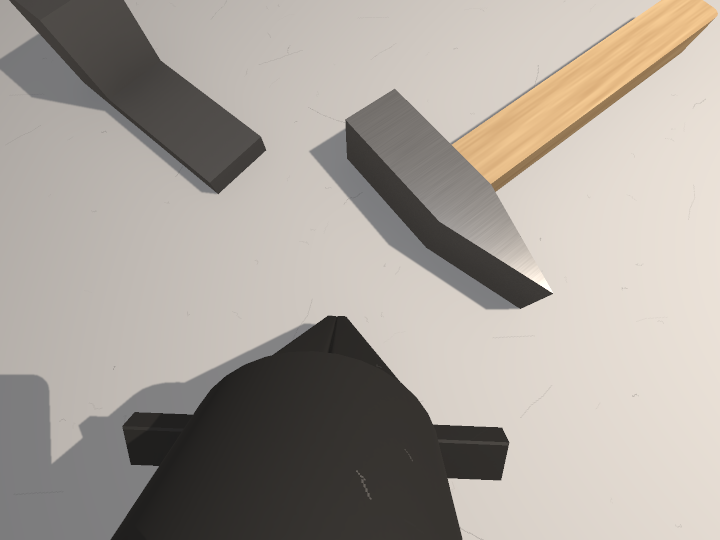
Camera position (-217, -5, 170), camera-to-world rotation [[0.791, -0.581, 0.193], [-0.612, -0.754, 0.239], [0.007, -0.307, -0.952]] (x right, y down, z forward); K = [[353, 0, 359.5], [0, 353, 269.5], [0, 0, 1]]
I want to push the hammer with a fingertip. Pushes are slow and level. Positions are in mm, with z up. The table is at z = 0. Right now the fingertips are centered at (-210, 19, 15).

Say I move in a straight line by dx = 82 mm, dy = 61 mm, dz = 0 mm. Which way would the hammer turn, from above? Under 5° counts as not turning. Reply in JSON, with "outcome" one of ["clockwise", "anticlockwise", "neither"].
{"outcome": "clockwise"}

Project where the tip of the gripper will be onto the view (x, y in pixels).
(392, 139)

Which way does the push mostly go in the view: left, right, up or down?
up

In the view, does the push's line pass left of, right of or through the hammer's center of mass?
Left of it

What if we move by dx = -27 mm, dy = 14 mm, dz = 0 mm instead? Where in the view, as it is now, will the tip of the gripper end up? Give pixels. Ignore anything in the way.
(268, 339)
